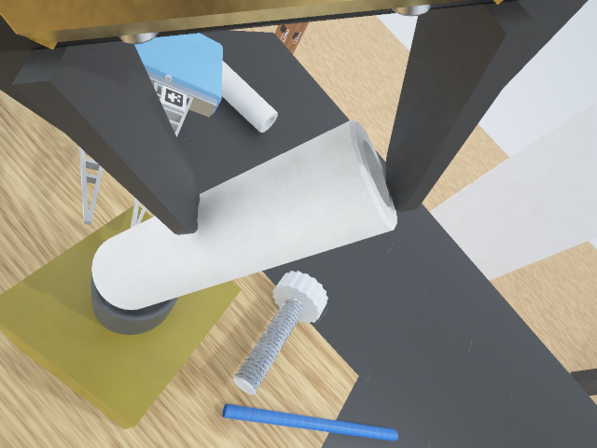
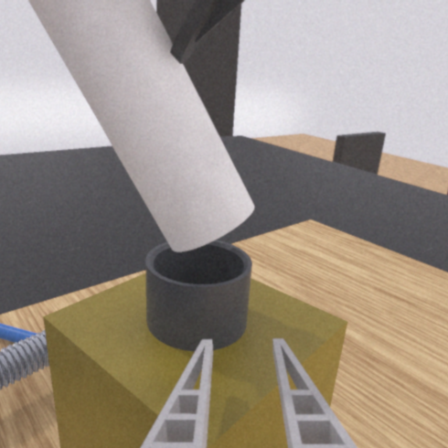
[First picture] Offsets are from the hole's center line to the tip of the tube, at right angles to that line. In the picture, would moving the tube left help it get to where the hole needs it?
No

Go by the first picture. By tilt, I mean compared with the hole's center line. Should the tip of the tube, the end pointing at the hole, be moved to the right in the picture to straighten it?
Yes

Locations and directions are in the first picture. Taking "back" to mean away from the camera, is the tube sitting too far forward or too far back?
too far forward

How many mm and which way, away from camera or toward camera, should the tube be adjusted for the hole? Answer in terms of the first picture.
2 mm away from the camera.
